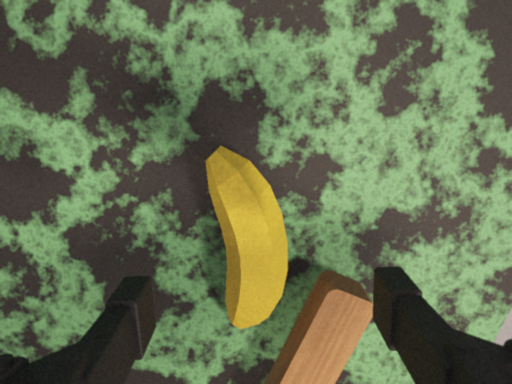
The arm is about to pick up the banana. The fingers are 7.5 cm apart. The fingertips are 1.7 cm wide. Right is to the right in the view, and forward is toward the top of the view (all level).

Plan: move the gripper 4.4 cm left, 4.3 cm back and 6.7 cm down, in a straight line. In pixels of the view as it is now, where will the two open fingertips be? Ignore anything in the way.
[108, 311] and [247, 306]

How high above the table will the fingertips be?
1.4 cm

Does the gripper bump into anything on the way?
Yes

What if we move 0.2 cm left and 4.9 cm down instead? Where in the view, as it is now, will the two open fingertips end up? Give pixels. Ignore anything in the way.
[176, 248] and [337, 242]
